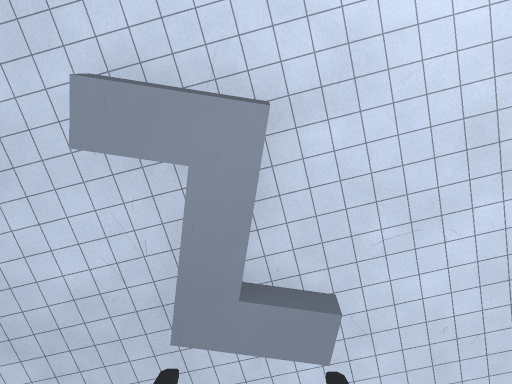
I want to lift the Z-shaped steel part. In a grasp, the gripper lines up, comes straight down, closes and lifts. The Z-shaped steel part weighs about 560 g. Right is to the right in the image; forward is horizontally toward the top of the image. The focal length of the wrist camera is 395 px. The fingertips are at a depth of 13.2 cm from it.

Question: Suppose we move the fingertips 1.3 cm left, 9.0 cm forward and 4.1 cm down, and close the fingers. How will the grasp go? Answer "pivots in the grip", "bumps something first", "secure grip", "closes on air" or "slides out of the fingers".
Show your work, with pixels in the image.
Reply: Open fingertips: (150, 88) and (285, 91)
Their height above the table: 0.4 cm
Way in: a finger hits the Z-shaped steel part at (129, 94).
Answer: bumps something first

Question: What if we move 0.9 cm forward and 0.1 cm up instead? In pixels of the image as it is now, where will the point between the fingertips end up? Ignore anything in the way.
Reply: (252, 353)

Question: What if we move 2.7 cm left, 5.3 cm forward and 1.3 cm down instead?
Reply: (169, 210)
